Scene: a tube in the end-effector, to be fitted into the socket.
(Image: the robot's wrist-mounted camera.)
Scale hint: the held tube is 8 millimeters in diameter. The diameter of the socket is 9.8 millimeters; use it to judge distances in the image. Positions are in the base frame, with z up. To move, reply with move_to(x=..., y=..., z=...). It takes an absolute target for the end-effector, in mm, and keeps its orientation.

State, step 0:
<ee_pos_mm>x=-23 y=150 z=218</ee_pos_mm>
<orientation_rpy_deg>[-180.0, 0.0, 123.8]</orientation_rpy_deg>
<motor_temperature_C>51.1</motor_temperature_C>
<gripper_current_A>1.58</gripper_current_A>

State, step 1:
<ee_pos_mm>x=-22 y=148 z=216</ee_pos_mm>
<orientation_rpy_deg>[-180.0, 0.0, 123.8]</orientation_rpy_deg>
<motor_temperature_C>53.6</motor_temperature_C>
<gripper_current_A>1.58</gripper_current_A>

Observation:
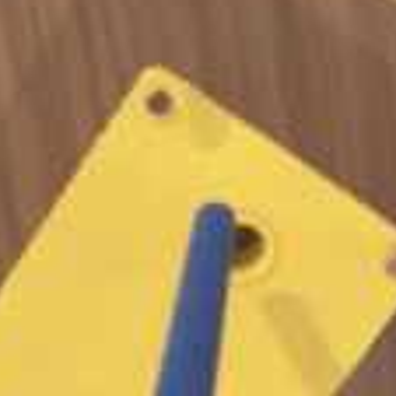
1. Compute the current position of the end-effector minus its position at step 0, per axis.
x=1 y=-2 z=-2
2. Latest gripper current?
1.58 A
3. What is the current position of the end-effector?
x=-22 y=148 z=216
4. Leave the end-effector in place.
move_to(x=-22, y=148, z=216)
